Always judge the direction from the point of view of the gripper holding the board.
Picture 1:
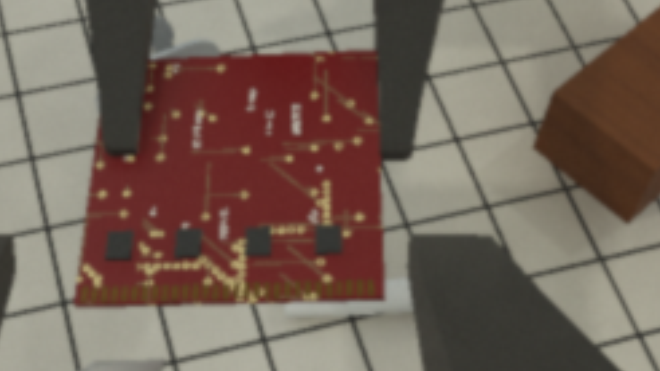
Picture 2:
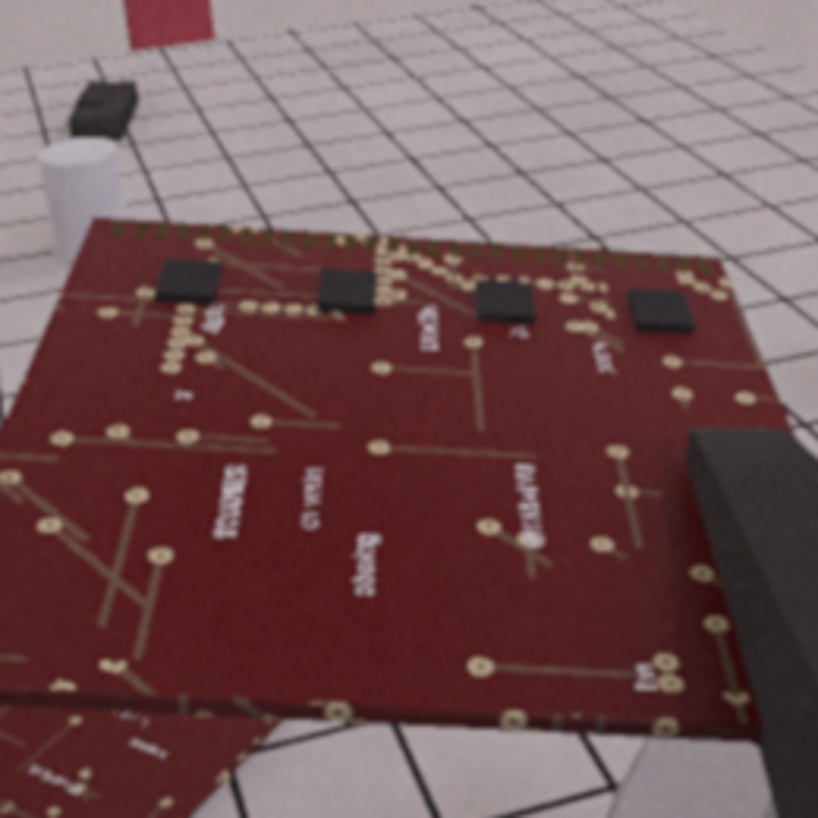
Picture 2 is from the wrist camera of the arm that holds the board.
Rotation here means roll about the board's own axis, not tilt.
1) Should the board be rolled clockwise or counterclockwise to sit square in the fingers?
counterclockwise
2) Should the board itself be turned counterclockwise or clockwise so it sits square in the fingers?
counterclockwise
